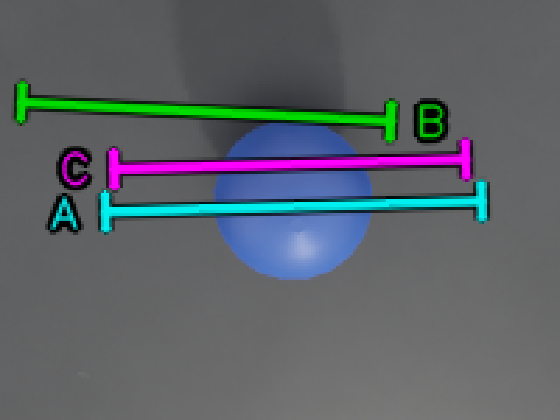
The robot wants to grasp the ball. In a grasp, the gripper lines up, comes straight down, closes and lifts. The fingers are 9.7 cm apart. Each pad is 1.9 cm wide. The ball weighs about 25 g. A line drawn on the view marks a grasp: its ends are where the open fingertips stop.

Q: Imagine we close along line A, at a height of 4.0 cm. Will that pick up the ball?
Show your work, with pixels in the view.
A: Open fingertips: (105, 212) and (481, 201)
Way in: clear.
The fingers overlap it by 0.3 cm from their tips.
They meet a corner or a slope.
That's too steep for friction to hold.
Answer: No
